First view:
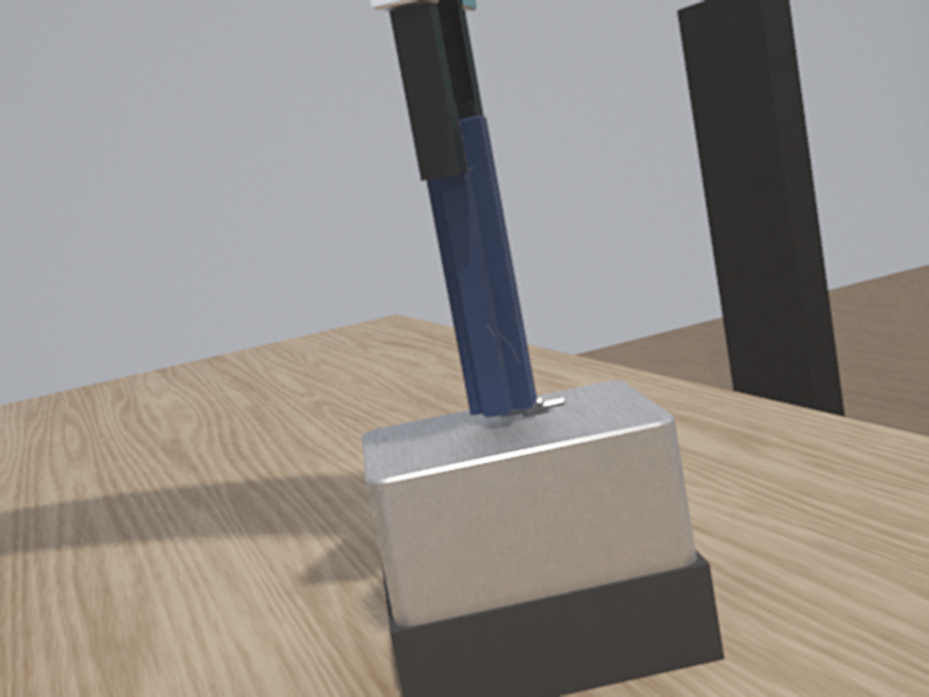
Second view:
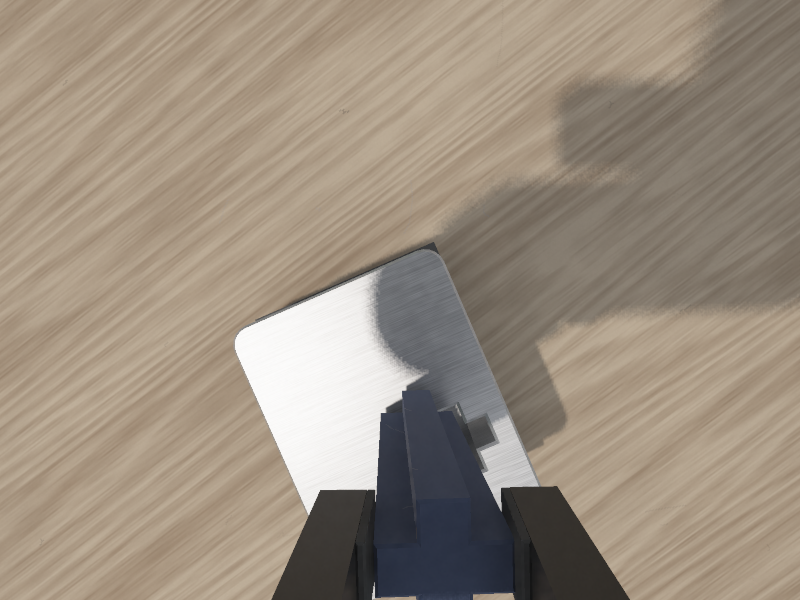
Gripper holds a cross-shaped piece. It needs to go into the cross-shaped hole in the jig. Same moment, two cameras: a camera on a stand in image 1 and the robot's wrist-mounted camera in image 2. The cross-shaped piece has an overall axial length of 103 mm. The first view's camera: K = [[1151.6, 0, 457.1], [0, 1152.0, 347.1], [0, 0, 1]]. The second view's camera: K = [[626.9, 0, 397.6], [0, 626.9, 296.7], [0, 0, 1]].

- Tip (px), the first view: [504, 409]
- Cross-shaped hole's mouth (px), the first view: [533, 407]
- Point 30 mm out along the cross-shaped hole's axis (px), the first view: [519, 328]
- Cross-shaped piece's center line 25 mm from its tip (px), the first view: [491, 341]
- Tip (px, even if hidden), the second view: [416, 425]
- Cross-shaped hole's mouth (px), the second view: [458, 442]
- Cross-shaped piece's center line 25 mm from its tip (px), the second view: [420, 445]
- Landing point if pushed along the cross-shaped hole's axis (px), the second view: [416, 422]
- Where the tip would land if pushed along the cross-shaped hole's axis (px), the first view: [506, 419]

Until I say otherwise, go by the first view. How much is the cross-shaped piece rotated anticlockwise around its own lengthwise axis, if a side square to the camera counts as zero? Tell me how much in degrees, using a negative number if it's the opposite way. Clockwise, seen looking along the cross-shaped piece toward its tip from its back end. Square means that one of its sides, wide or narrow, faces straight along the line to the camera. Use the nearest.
-15.9

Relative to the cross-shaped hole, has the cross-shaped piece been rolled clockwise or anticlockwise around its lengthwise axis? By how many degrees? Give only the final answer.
21.9 deg clockwise

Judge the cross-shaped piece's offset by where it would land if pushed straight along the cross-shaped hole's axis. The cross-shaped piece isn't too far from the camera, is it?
No, it isn't.

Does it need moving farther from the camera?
Yes.

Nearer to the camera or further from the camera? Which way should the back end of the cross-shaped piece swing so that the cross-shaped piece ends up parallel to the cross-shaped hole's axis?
Nearer

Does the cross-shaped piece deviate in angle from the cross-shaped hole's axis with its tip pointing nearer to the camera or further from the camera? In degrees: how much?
2.4 deg nearer
